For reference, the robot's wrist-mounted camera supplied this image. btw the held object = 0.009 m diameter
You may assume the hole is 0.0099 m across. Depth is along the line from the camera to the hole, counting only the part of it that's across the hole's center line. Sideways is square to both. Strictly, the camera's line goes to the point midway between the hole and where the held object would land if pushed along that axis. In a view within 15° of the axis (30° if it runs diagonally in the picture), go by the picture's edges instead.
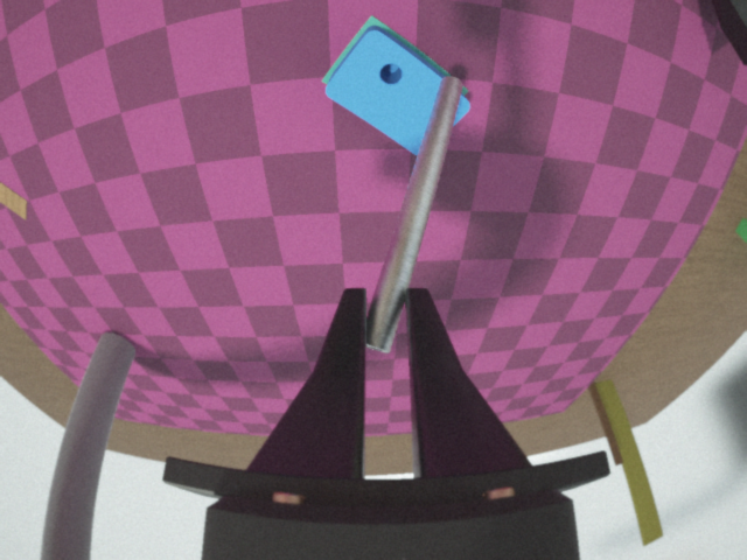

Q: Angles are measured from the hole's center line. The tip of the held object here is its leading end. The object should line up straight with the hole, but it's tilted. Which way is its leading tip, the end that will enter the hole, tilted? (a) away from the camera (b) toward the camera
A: b
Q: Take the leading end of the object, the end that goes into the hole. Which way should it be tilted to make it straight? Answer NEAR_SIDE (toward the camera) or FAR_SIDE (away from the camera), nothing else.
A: FAR_SIDE
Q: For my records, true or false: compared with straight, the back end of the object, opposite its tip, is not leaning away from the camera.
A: False
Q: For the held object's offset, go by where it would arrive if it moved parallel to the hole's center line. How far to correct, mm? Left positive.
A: 21.4 mm
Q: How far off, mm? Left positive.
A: -21.4 mm
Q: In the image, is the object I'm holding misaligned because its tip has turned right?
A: Yes
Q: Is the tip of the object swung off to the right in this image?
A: Yes.
